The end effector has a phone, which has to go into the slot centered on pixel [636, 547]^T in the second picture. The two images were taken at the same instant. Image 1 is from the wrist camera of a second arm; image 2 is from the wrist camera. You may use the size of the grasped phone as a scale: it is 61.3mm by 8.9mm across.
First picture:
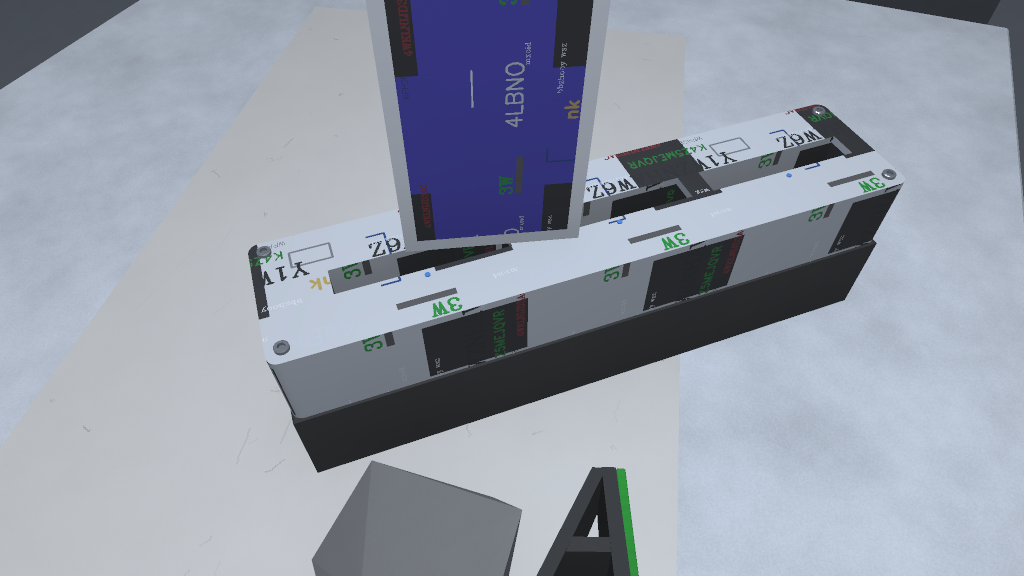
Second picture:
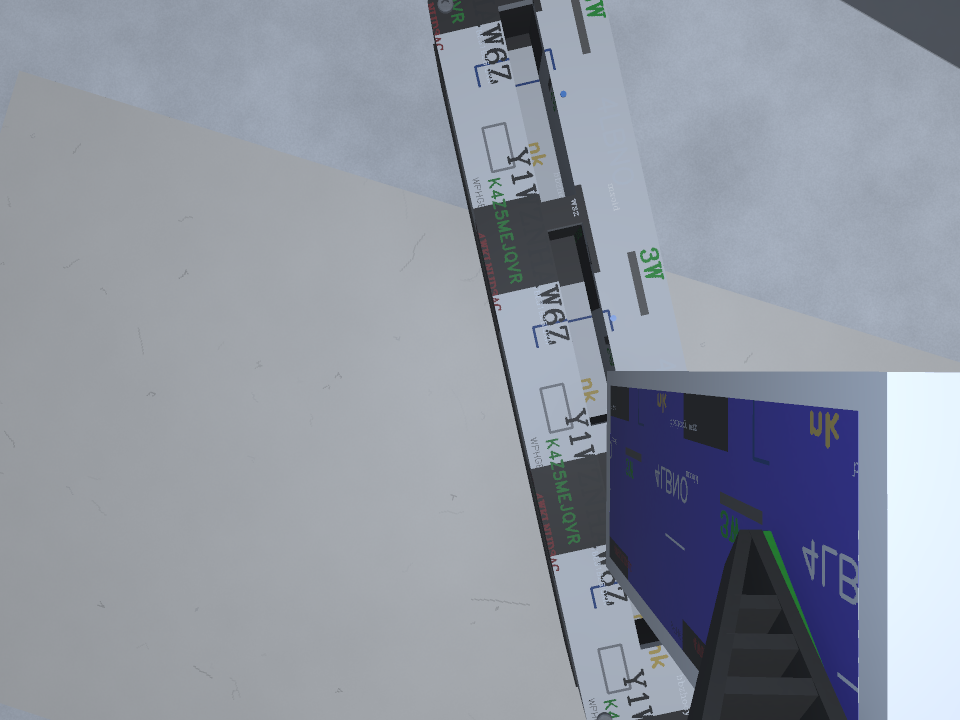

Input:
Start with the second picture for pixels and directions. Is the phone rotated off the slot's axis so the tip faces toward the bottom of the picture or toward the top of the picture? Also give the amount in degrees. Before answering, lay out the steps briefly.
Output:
Tip at (620, 468)
50 mm back along its center line: (672, 500)
If it were straight, that would be at (663, 505)
The difference has a component of 4.3 px toward the top of the picture
At about 4.22 px/mm, that's 4.3 / 4.22 = 1.0 mm
Its tail end leans asin(1.0 / 50) = 1° that way, so its tip points toward the bottom of the picture
Answer: 1° down

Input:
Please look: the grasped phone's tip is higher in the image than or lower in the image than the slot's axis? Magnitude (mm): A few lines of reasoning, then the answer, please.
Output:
Tip at (620, 468), slot at (636, 547)
Gap along the axis ≈ 2.0 mm
Pushed straight in, it lands at (619, 467)
Its miss has a component of 80.5 px toward the top of the picture
Scale that way ≈ 3.14 px/mm
Offset = 80.5 / 3.14 = 25.6 mm
Answer: 25.6 mm higher

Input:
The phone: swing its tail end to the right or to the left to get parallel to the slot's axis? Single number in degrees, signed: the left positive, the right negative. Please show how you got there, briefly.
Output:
Tip at (620, 468)
50 mm back along its center line: (672, 500)
If it were straight, that would be at (663, 505)
The difference has a component of 8.9 px to the right
At about 4.24 px/mm, that's 8.9 / 4.24 = 2.1 mm
Its tail end leans asin(2.1 / 50) = 2° that way, so its tip points to the left
Answer: 2

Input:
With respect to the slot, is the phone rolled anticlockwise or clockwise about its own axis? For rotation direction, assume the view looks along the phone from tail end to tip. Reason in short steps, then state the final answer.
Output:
Across its tip, its midline runs from (619, 566) to (621, 371)
Matched to the slot, that would run from (641, 563) to (599, 373)
So it's rolled about 13° clockwise
Answer: clockwise

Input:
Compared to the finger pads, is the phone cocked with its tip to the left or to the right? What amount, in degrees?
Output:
2° left

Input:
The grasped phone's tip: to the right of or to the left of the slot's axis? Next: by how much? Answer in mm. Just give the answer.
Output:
5.5 mm left

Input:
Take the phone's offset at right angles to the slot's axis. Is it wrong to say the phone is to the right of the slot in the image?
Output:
Yes

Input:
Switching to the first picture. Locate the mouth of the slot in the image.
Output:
(421, 257)

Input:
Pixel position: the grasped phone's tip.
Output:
(491, 235)

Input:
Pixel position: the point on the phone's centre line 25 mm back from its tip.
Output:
(491, 183)

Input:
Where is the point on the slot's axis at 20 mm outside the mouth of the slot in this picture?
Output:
(414, 216)

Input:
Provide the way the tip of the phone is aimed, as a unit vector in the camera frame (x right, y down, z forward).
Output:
[-0.02, 0.62, 0.79]

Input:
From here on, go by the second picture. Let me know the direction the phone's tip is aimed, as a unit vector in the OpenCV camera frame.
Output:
[-0.02, 0.02, 1.00]

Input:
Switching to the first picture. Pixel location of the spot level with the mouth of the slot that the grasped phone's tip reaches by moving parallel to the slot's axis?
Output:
(491, 239)

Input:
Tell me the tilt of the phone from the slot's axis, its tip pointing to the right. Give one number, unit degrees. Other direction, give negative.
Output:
-1

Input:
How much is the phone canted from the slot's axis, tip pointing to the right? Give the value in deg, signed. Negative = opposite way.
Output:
-1
